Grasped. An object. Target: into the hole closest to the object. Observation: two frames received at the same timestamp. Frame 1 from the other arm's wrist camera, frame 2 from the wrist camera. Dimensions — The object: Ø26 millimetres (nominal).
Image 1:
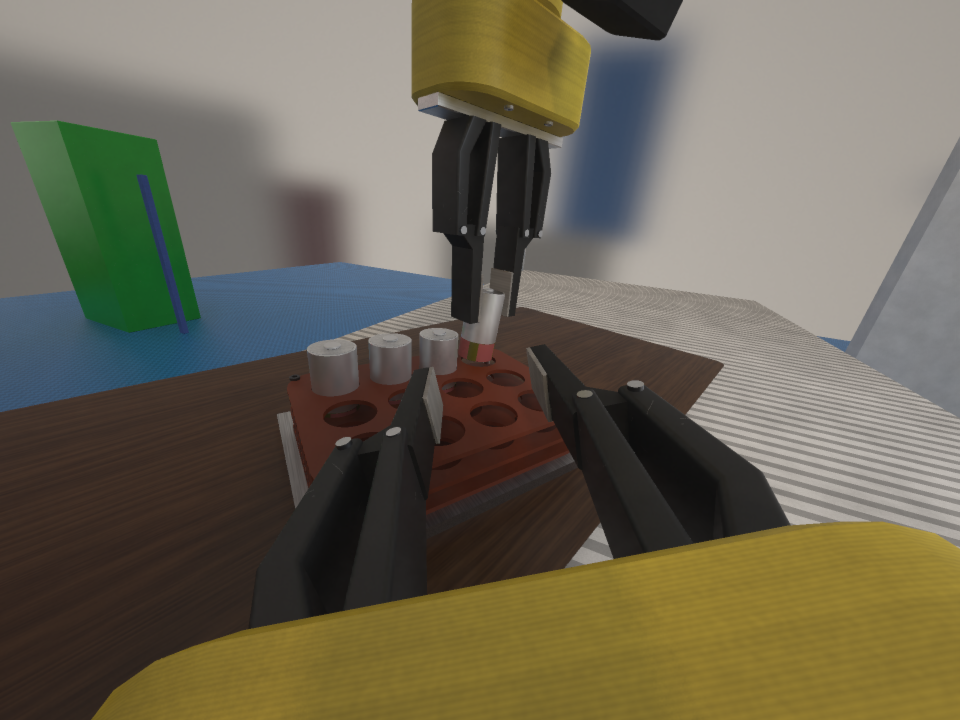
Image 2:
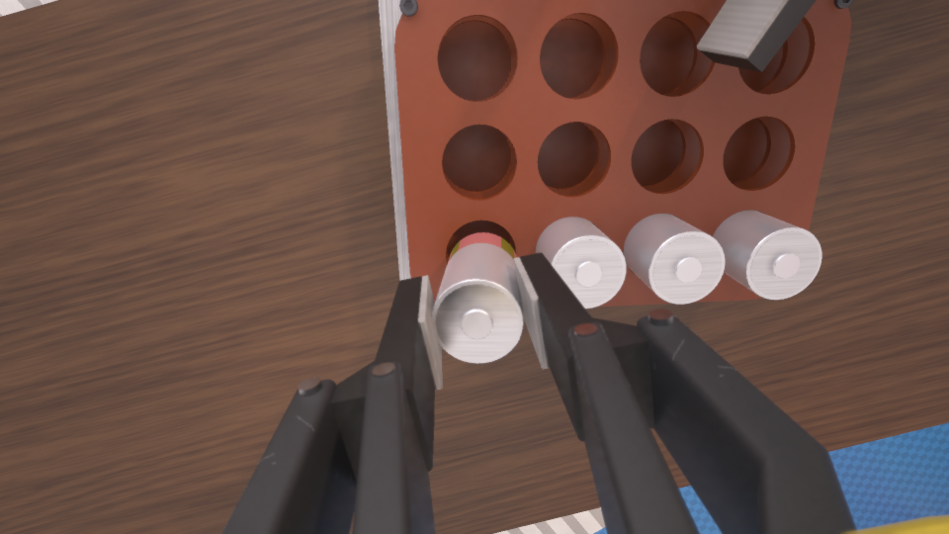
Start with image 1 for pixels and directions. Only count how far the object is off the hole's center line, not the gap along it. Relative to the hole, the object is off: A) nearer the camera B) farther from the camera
B
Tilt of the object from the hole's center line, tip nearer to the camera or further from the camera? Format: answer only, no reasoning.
Nearer
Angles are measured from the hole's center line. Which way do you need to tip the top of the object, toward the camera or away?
toward
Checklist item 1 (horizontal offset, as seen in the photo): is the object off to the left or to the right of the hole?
Left
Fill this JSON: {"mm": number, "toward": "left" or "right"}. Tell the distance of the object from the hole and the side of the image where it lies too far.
{"mm": 2.8, "toward": "left"}
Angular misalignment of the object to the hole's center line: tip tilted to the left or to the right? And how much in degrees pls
6° left
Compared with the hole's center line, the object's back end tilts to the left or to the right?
Right
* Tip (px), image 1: [474, 355]
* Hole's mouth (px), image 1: [478, 359]
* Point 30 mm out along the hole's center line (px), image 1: [481, 321]
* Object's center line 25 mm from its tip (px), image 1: [480, 324]
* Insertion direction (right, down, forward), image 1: [-0.08, 0.92, 0.39]
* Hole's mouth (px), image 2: [481, 254]
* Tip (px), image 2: [483, 265]
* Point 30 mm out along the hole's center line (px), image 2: [488, 283]
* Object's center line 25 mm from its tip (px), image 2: [480, 290]
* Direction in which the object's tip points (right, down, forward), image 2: [0.06, -0.33, 0.94]
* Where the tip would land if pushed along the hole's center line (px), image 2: [482, 264]
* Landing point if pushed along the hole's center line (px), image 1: [474, 357]
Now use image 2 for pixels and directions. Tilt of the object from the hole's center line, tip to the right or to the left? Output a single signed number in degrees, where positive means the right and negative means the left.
+6
